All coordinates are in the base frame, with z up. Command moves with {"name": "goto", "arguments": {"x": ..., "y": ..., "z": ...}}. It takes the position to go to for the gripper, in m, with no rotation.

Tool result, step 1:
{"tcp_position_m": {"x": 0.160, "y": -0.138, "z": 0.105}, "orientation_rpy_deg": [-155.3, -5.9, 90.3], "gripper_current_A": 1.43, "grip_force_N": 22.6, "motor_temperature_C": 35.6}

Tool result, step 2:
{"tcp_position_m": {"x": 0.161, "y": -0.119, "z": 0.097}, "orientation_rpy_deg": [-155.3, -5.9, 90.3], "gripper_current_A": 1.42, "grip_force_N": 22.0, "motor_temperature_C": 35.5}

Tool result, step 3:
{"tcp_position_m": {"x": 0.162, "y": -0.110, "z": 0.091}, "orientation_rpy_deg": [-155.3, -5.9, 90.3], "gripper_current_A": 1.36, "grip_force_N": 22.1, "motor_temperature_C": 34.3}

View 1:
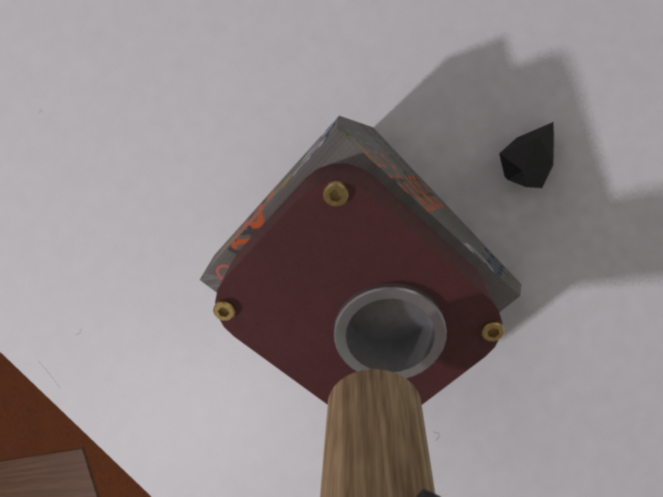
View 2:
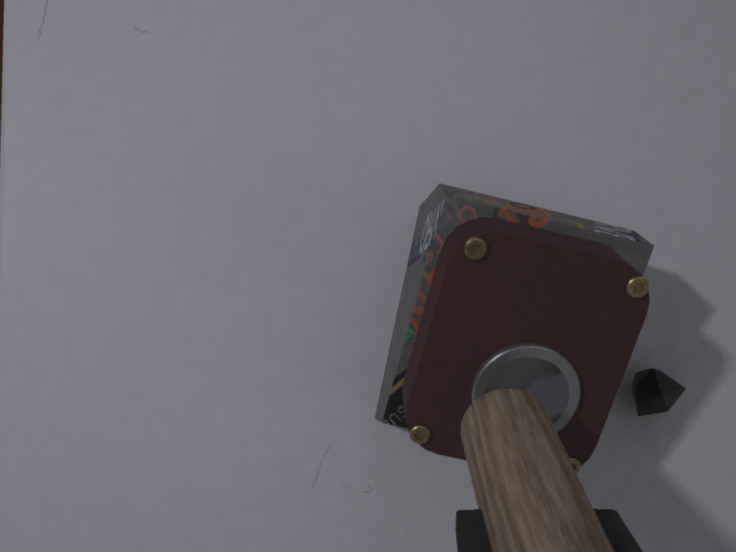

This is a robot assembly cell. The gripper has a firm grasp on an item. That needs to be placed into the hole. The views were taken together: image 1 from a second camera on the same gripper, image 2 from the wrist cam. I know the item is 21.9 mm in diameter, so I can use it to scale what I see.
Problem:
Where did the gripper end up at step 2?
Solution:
{"x": 0.161, "y": -0.119, "z": 0.097}
